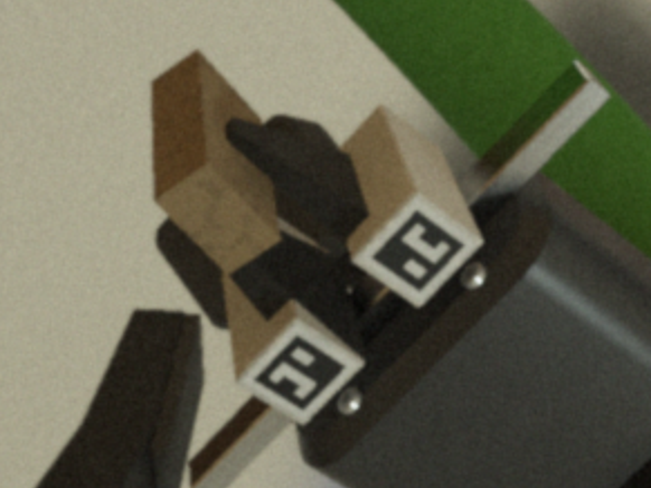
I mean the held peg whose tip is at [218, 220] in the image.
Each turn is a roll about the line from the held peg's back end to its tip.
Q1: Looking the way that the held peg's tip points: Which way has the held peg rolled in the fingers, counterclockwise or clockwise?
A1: Counterclockwise
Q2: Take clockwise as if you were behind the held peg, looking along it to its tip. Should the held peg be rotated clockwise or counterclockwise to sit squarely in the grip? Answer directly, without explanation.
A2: Clockwise
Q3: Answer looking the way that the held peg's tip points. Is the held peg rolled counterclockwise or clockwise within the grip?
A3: Counterclockwise
